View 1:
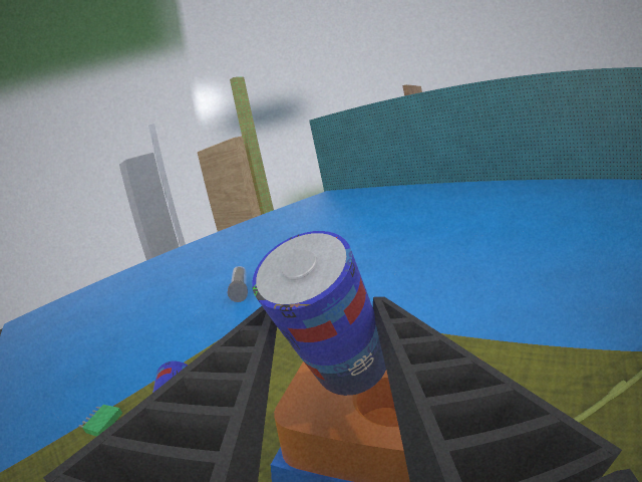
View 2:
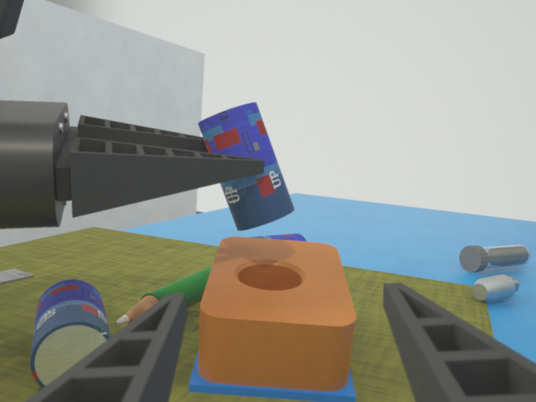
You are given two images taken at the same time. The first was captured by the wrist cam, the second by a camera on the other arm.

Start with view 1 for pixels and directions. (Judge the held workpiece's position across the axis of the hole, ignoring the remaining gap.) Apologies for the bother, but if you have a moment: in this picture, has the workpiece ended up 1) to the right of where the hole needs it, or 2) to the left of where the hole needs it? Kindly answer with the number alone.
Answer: 2
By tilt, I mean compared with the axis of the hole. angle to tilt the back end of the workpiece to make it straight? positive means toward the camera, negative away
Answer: -23°
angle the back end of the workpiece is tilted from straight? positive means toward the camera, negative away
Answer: +23°
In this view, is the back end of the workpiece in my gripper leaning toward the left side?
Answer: Yes
